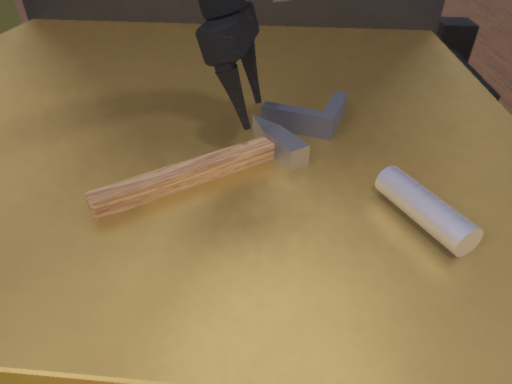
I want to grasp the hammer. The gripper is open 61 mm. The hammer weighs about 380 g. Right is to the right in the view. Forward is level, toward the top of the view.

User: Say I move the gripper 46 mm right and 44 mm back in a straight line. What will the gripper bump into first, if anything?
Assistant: Nothing
